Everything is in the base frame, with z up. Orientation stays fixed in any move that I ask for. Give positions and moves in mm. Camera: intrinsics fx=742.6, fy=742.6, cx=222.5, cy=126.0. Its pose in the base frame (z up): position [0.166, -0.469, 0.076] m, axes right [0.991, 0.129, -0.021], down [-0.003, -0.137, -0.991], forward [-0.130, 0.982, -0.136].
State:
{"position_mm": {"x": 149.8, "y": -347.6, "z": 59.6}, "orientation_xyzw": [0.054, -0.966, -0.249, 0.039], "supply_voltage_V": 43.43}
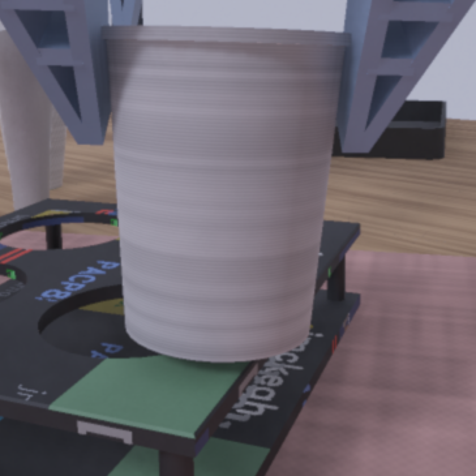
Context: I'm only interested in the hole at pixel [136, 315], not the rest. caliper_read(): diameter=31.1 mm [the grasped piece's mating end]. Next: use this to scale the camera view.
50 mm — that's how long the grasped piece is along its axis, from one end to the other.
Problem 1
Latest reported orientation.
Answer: [0.054, -0.966, -0.249, 0.039]
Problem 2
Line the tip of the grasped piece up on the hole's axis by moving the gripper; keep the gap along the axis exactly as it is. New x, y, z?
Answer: {"x": 133.3, "y": -338.3, "z": 59.6}
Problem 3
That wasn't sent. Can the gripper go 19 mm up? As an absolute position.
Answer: {"x": 149.8, "y": -347.6, "z": 78.6}
